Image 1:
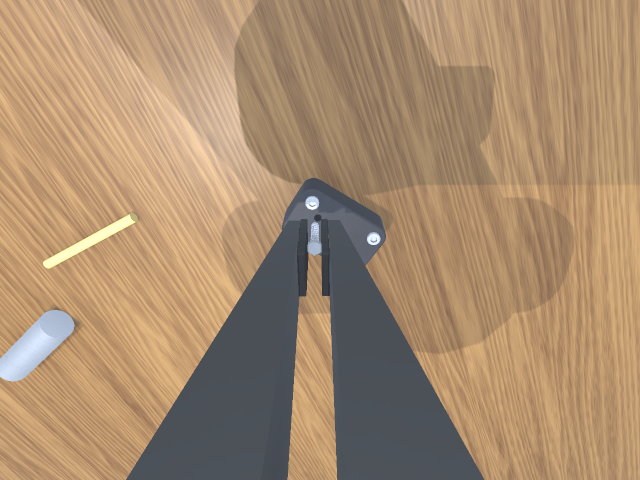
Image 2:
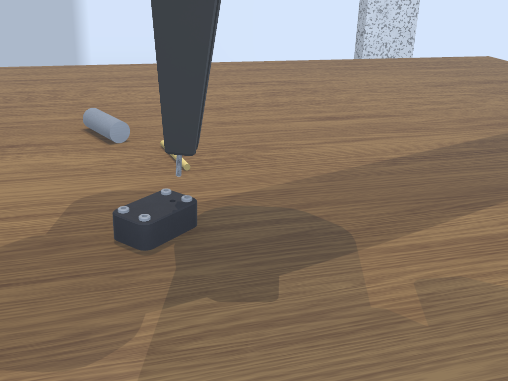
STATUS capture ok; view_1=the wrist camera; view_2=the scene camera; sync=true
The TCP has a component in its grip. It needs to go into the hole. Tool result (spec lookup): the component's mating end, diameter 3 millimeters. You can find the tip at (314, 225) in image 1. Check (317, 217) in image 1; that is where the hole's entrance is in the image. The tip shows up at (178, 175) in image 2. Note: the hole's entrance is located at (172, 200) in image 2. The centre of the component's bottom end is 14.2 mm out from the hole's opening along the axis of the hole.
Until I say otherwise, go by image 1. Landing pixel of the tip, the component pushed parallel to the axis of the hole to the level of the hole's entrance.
(316, 210)

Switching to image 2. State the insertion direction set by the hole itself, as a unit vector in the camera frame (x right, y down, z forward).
[-0.03, 0.93, 0.38]

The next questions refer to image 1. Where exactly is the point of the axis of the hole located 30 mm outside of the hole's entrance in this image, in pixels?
(315, 253)

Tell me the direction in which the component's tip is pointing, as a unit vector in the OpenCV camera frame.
[0.00, -0.42, 0.91]

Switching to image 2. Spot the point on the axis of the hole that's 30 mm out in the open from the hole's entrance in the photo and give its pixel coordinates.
(171, 146)

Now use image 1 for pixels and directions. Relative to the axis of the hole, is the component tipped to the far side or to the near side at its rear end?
Near side

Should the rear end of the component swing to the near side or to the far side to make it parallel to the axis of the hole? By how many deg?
Far side, 3°

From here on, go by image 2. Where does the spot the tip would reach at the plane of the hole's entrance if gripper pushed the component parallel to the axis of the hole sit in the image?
(178, 200)

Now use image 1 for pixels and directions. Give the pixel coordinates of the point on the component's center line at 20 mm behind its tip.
(314, 248)

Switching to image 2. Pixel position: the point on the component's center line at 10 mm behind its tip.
(179, 157)

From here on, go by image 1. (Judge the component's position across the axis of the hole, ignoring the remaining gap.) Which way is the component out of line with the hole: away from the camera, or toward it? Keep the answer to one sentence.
It is out of line toward the camera.

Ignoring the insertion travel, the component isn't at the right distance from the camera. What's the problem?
It's too close to the camera.
